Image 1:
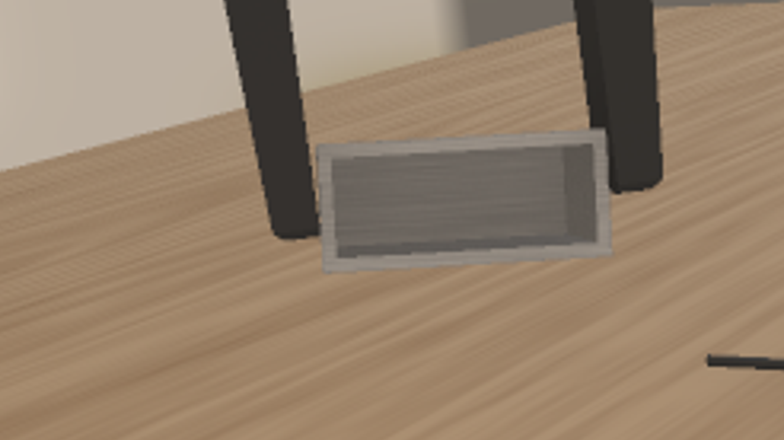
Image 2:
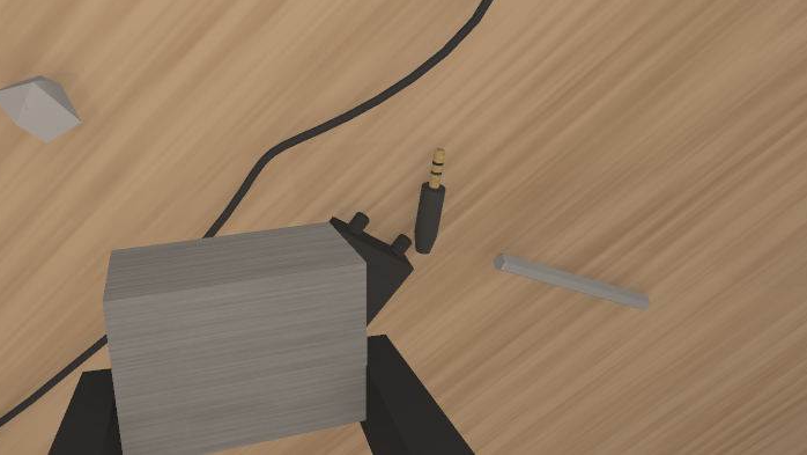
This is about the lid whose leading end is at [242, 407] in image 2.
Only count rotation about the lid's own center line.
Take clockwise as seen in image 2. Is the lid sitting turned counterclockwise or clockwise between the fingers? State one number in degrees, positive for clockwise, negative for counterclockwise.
-4.8
